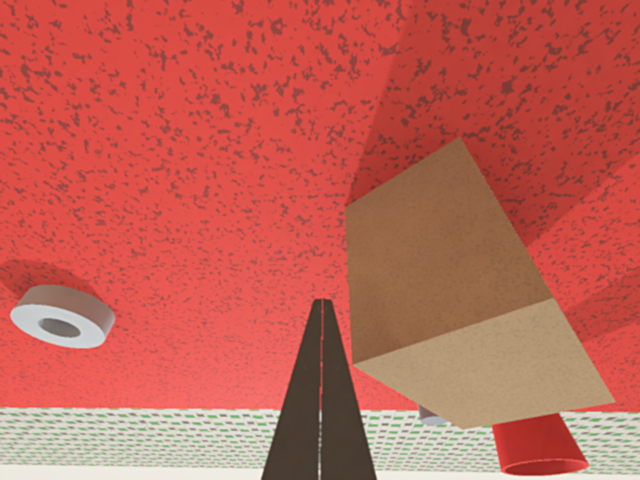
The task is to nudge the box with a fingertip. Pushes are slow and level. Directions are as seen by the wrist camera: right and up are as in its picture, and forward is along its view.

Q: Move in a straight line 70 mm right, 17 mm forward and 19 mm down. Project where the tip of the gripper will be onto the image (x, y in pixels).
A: (492, 345)

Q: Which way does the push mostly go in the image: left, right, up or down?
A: right

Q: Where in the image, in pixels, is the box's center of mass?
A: (461, 291)

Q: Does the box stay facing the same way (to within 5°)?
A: No.

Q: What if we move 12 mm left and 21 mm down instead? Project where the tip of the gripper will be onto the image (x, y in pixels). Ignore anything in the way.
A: (289, 365)

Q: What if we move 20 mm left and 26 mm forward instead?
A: (275, 294)

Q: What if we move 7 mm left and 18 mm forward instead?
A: (304, 297)

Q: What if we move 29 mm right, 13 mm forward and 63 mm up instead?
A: (395, 142)

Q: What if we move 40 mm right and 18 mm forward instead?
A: (420, 298)

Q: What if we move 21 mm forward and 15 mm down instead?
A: (322, 332)

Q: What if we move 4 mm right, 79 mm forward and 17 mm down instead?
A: (328, 309)

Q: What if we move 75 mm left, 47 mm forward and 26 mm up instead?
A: (172, 236)
